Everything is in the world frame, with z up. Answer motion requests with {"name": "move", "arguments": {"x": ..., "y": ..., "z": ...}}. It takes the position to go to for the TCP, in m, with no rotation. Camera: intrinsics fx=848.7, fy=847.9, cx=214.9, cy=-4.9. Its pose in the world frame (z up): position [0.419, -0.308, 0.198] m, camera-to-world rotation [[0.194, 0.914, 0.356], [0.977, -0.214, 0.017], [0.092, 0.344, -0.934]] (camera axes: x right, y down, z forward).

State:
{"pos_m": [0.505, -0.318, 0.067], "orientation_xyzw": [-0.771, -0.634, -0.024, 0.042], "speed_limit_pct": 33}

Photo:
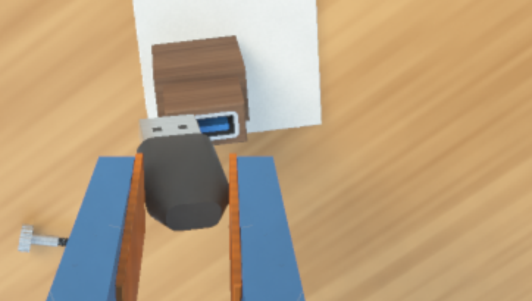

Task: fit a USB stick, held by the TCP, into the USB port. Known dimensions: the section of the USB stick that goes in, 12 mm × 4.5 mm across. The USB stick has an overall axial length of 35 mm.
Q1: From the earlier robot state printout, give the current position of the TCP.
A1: [0.505, -0.318, 0.067]

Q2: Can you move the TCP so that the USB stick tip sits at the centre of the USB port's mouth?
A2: {"name": "move", "arguments": {"x": 0.509, "y": -0.310, "z": 0.063}}

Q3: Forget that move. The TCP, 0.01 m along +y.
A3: {"name": "move", "arguments": {"x": 0.505, "y": -0.308, "z": 0.067}}
